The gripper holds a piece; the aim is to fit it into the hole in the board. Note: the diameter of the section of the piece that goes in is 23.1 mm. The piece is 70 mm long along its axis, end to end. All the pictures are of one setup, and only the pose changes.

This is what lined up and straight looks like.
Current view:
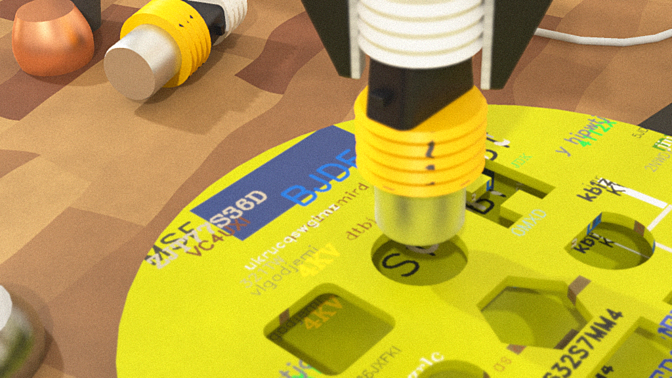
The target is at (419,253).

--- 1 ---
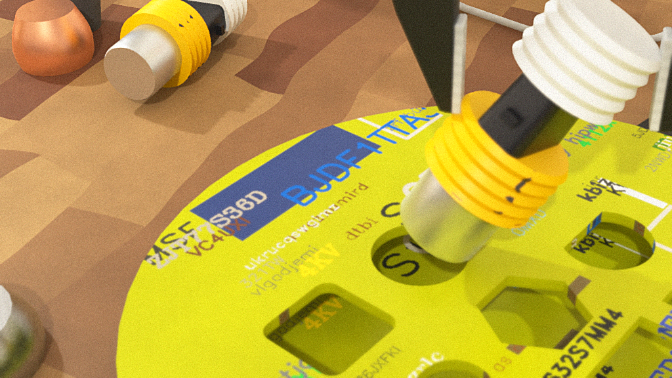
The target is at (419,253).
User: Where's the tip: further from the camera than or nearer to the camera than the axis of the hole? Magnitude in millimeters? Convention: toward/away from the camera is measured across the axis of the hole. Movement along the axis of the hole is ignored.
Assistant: nearer, 1 mm

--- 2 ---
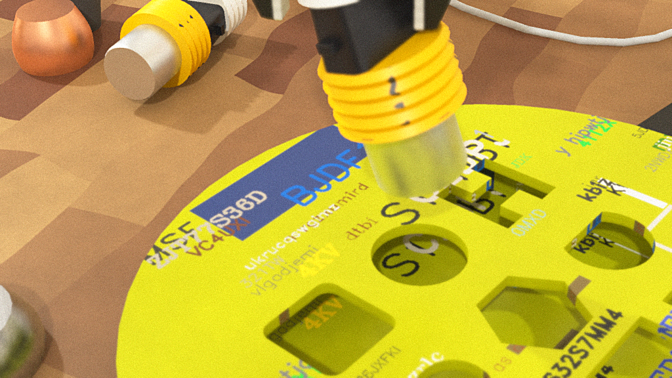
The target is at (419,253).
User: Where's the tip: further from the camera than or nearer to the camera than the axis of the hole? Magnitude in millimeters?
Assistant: nearer, 2 mm

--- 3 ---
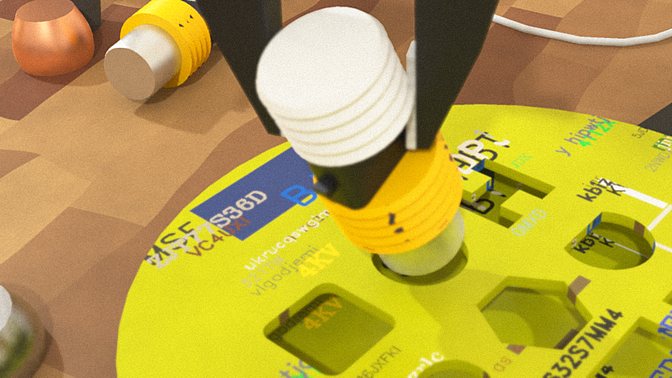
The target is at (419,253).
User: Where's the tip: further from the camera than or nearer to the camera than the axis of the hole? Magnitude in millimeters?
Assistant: nearer, 6 mm

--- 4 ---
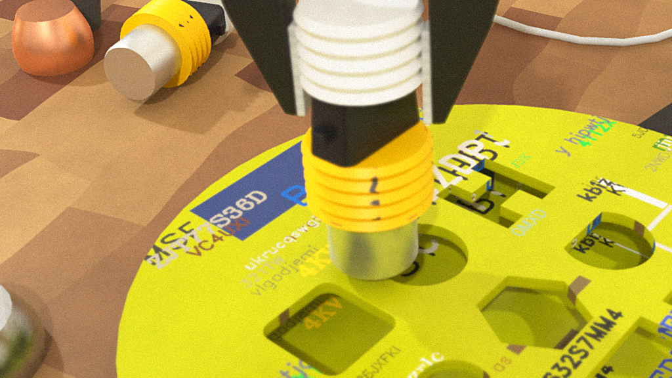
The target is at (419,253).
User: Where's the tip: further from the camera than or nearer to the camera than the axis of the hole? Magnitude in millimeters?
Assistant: nearer, 5 mm

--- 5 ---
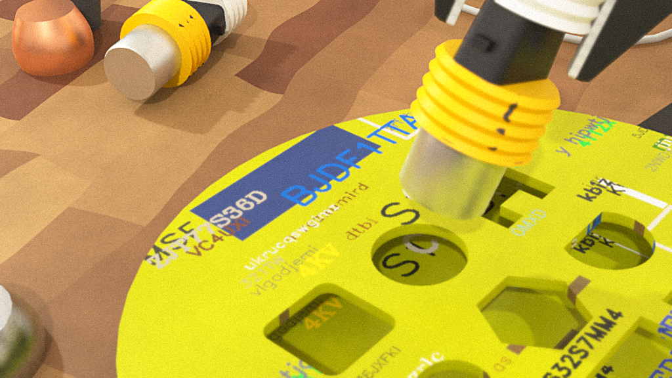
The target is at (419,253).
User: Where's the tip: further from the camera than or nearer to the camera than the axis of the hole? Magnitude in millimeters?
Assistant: nearer, 3 mm

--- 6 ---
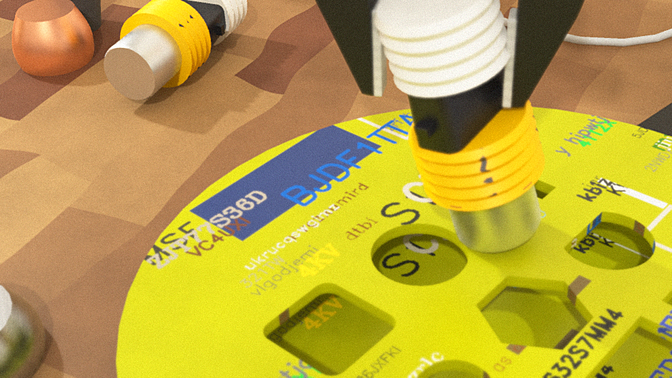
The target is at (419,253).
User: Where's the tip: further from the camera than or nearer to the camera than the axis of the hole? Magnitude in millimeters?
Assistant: further, 10 mm
